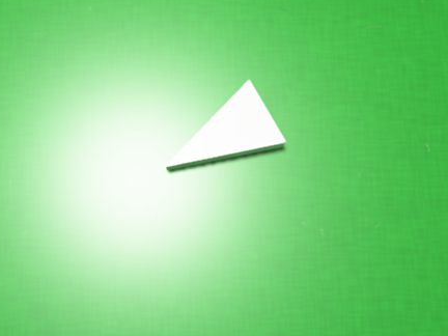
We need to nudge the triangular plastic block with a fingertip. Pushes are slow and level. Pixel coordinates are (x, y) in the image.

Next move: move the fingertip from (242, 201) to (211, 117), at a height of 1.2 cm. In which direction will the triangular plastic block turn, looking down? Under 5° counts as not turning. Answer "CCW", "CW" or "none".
CW
